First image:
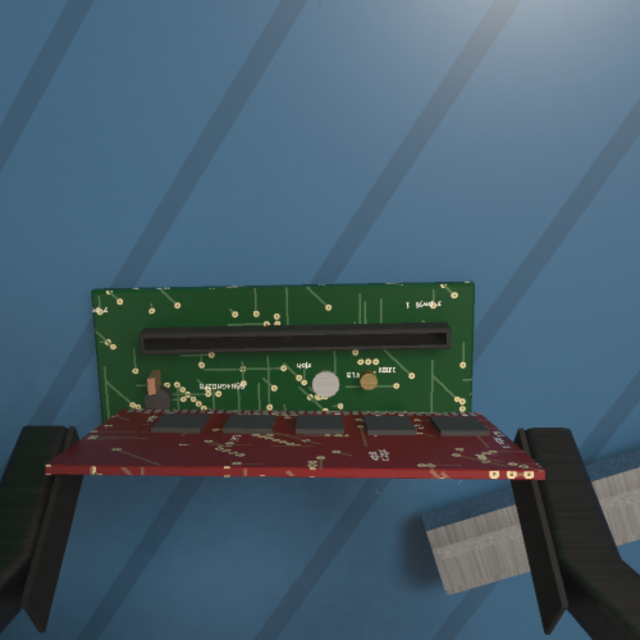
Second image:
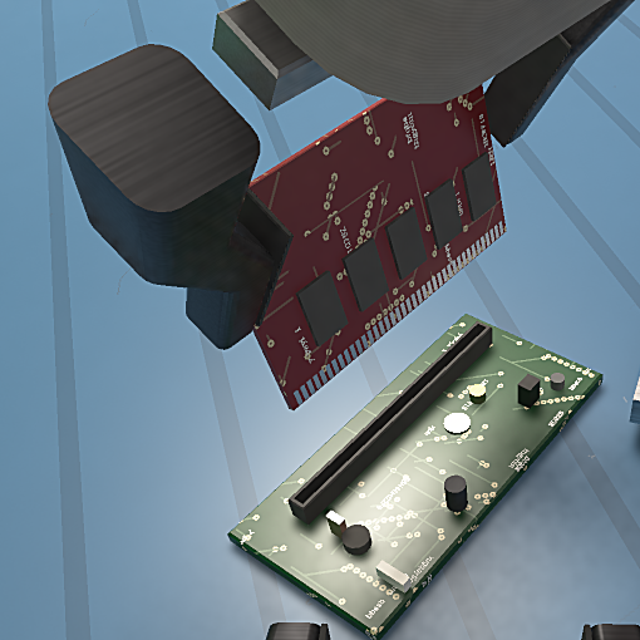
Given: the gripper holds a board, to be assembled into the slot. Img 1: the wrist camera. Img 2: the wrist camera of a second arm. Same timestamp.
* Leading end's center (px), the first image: (300, 414)
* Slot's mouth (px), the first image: (294, 341)
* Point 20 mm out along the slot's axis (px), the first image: (293, 363)
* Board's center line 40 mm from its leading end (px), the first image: (295, 460)
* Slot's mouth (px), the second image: (398, 405)
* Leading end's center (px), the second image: (408, 312)
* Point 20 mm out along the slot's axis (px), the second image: (389, 353)
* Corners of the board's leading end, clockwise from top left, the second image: (294, 404), (498, 234), (502, 235), (299, 406)
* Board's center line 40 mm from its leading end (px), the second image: (362, 153)
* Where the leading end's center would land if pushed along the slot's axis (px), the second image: (421, 411)
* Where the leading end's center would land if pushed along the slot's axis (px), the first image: (302, 366)
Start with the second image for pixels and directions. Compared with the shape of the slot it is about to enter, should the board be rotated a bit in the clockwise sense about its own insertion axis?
No
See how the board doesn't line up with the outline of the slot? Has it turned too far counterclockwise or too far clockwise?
clockwise
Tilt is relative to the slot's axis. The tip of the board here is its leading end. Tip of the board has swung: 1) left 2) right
2
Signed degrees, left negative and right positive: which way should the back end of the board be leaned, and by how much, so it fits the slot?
+7°
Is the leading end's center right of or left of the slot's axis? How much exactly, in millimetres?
Right, 6.3 mm
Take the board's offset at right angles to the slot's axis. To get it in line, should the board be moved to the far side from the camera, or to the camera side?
To the far side from the camera, 3.6 mm.
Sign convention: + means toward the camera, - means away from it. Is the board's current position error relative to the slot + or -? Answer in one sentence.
The error is +.
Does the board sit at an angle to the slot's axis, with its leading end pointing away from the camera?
No
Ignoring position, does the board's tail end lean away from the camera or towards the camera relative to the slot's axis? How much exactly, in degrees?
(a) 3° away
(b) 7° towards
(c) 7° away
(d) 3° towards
c
